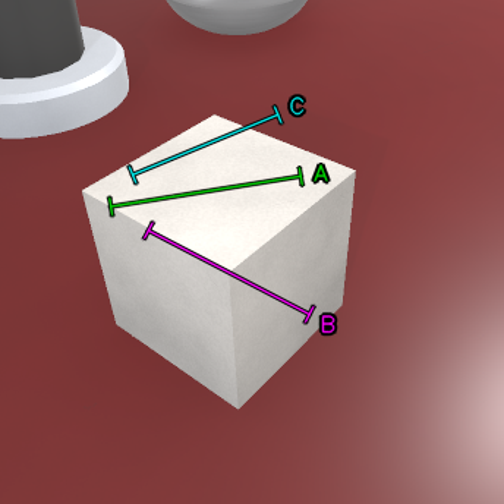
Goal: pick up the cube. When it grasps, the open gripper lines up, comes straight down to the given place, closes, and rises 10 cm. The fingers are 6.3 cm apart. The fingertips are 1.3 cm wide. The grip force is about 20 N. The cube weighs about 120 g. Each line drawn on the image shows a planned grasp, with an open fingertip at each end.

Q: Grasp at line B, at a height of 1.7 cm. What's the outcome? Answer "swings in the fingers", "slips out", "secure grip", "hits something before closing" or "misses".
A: secure grip
